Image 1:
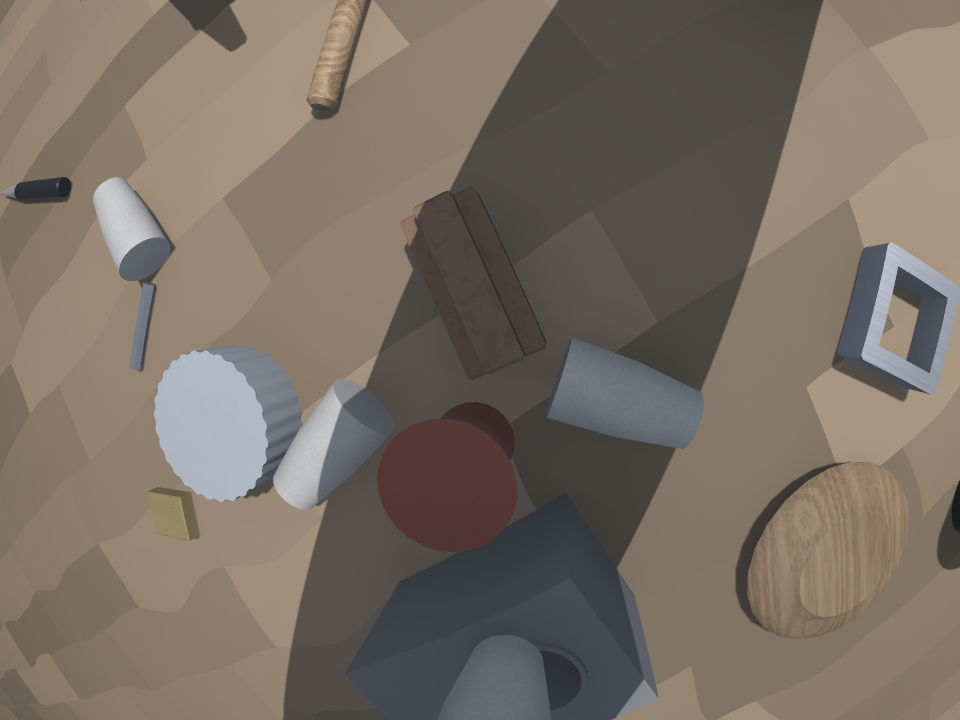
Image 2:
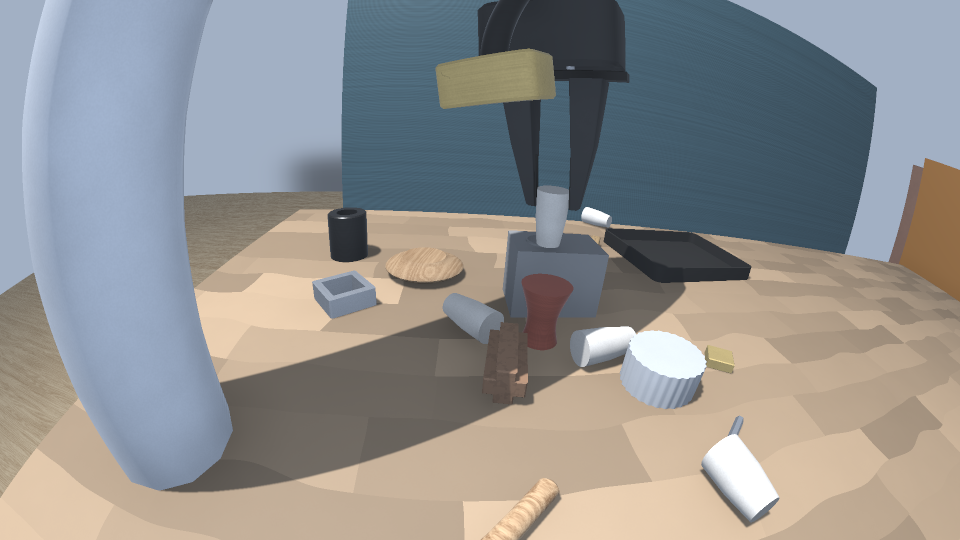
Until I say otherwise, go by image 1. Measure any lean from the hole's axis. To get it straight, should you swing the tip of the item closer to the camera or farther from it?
closer

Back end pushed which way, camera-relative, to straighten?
Away from the camera.

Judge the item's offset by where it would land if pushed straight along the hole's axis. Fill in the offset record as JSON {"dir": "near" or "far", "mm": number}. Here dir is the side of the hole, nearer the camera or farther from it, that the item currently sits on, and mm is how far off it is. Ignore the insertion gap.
{"dir": "near", "mm": 7}

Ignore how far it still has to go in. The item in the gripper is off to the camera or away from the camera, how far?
To the camera, 7 mm.

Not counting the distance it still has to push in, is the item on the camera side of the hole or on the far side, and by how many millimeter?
On the camera side, 7 mm.

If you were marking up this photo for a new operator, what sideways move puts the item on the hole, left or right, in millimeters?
Right, 7 mm
